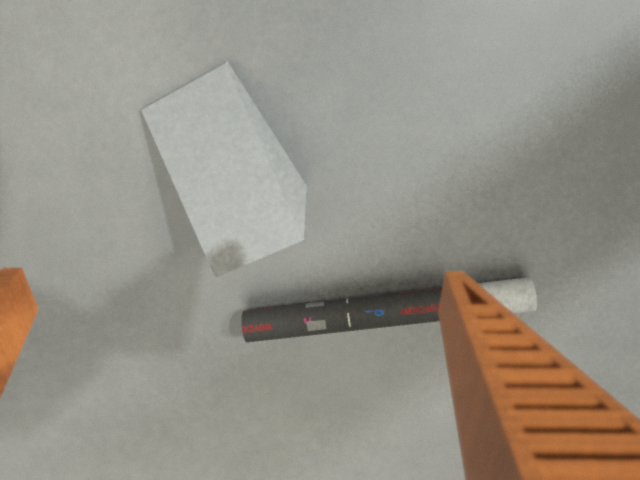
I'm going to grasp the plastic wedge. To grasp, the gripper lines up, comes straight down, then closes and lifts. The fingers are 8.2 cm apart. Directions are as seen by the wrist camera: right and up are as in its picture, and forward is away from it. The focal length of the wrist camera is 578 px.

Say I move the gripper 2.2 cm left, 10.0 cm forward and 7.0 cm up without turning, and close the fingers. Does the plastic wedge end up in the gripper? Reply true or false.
false
